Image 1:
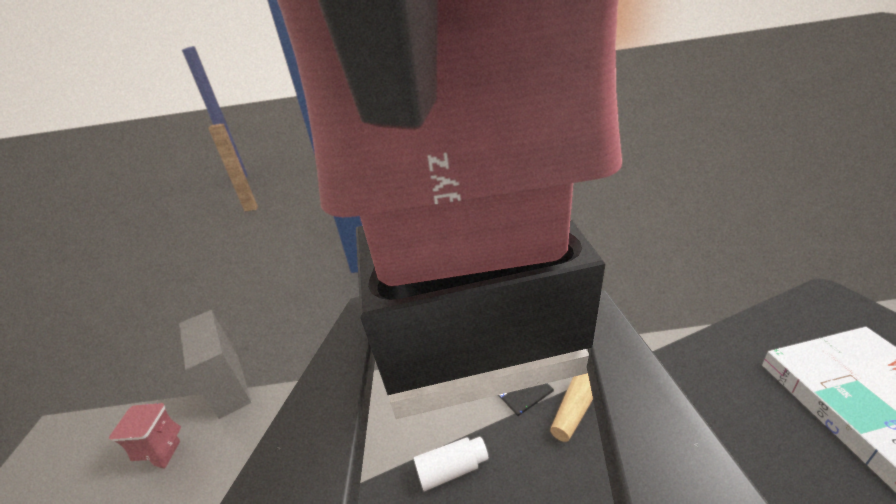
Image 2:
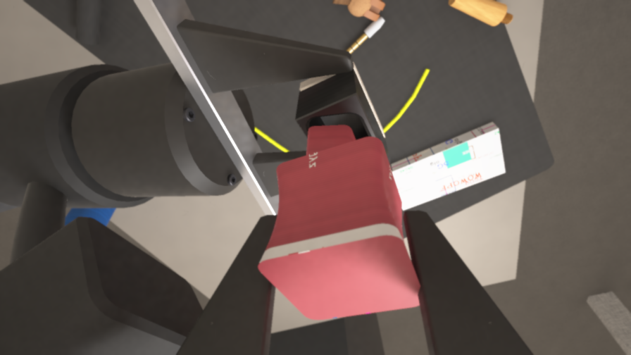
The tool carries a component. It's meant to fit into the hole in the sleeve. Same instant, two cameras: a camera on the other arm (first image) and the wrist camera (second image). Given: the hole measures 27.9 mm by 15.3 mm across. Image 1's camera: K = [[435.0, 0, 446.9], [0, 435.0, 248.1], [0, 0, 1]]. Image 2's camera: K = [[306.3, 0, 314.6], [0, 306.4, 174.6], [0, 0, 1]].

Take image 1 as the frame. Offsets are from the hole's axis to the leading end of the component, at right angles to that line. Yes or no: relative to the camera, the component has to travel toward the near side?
No
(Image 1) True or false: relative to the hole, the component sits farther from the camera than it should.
False
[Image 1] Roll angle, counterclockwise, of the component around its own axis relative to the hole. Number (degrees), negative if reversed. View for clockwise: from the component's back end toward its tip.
-5
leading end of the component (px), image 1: (467, 245)
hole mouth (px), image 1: (467, 241)
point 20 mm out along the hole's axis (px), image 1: (454, 108)
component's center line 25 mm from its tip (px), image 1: (448, 59)
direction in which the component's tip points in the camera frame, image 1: [0.11, 0.77, 0.63]
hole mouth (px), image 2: (347, 147)
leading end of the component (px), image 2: (340, 151)
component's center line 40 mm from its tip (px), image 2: (345, 261)
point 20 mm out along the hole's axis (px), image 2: (350, 191)
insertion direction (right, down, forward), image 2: [0.03, -0.68, 0.74]
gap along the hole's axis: 1 mm
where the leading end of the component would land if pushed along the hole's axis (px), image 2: (340, 148)
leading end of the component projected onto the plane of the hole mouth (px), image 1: (468, 251)
